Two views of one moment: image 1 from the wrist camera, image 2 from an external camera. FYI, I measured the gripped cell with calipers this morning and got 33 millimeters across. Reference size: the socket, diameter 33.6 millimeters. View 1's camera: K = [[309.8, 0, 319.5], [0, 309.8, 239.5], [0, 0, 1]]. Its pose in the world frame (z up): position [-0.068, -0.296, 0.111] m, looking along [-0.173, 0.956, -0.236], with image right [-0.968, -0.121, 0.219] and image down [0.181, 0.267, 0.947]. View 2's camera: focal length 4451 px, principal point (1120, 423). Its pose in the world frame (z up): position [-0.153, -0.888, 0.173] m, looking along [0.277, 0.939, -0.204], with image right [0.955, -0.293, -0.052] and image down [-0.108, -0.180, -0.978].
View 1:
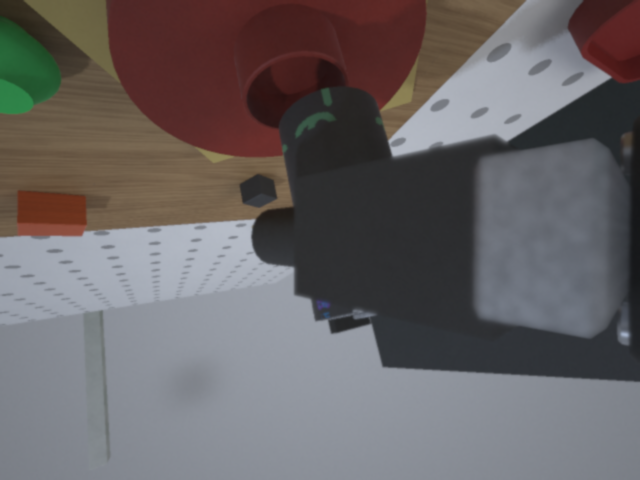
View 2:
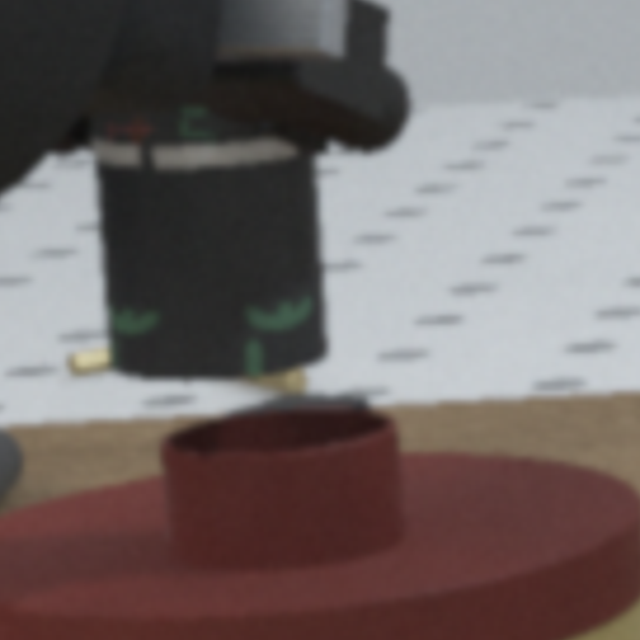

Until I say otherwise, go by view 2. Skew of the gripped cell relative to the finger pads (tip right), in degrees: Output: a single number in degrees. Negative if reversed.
-2

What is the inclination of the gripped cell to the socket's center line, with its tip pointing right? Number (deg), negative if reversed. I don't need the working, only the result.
-1

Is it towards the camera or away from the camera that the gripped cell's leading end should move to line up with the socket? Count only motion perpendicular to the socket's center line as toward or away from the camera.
away

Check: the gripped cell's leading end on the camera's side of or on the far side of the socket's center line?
camera's side
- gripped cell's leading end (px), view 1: (328, 123)
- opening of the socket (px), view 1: (297, 98)
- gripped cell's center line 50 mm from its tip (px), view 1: (364, 271)
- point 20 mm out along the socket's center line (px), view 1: (309, 150)
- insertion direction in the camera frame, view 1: [-0.22, -0.95, 0.24]
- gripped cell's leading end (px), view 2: (219, 362)
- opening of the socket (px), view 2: (279, 431)
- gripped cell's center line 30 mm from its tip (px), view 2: (206, 167)
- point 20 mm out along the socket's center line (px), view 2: (267, 303)
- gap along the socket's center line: 11.8 mm
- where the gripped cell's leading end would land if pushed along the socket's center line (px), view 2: (227, 438)
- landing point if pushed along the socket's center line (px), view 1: (320, 93)

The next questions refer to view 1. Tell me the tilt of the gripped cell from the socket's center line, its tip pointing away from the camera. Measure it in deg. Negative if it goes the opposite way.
1
